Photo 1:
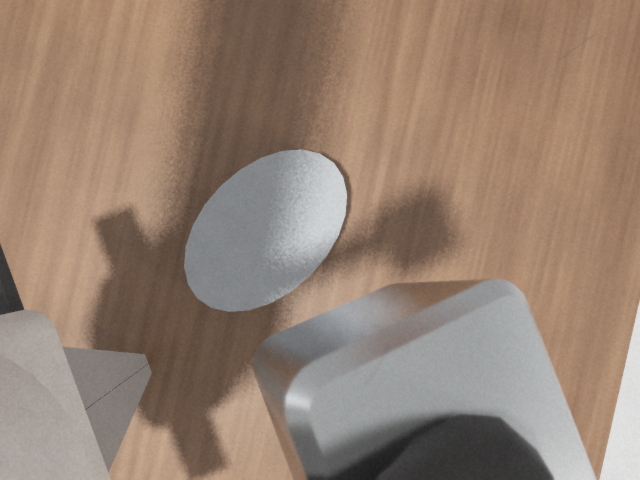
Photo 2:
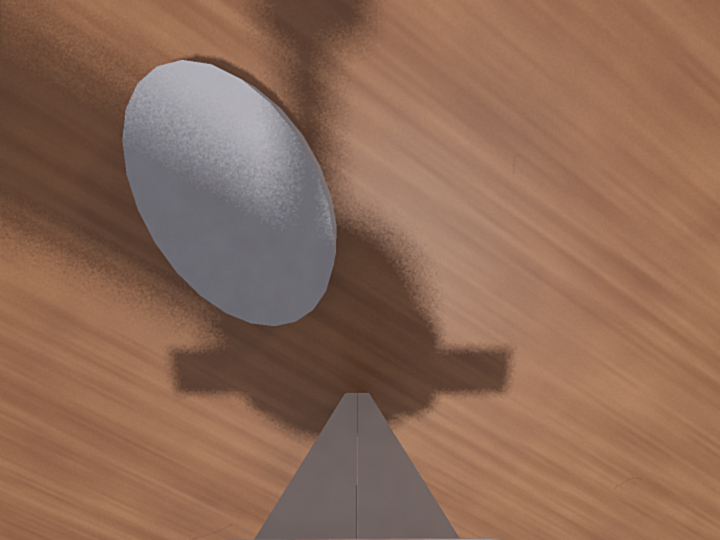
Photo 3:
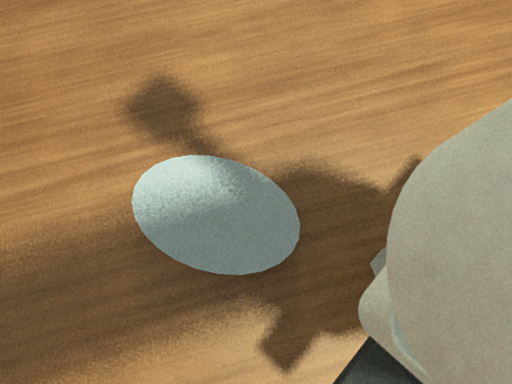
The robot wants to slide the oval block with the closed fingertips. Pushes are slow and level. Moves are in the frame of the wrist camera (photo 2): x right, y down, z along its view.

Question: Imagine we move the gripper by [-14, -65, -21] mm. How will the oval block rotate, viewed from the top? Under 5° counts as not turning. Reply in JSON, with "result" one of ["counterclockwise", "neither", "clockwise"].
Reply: {"result": "counterclockwise"}

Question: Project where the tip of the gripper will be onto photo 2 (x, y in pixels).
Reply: [315, 239]

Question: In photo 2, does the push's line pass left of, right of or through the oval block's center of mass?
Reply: Right of it

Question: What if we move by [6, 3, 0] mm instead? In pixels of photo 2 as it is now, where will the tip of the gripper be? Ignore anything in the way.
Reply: [371, 417]
